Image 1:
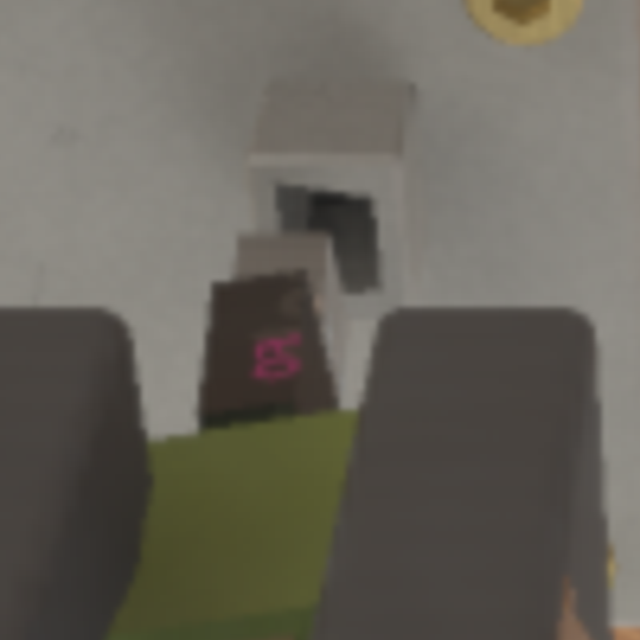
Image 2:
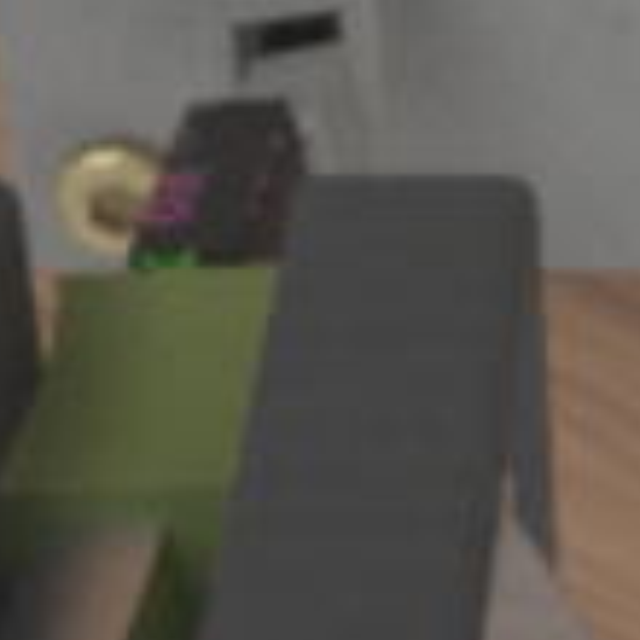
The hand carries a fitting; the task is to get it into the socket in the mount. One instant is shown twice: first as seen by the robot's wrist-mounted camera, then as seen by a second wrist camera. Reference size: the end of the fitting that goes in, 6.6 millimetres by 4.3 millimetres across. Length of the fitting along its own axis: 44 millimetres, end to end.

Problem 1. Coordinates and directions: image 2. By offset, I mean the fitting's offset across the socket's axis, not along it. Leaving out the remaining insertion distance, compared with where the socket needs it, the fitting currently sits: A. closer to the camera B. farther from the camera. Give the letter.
A

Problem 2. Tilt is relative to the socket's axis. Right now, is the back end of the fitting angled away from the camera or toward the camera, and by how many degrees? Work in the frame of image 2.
Away from the camera, 2 degrees

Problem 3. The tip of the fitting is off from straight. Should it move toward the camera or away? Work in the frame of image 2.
away

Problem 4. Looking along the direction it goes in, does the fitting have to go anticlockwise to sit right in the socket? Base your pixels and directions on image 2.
No

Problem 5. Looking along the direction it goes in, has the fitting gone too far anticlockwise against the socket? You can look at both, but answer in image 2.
Yes

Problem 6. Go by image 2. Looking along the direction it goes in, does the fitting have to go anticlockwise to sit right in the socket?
No

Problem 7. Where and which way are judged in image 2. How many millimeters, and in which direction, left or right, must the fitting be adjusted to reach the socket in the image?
1.2 mm, left

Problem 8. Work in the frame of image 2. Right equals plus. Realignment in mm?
-1.2 mm

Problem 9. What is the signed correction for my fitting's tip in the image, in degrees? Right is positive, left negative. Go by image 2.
-5°

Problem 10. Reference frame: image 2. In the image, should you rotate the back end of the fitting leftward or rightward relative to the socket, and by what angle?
Rightward, 5°

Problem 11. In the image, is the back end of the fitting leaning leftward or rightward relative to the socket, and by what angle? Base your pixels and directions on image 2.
Leftward, 5°
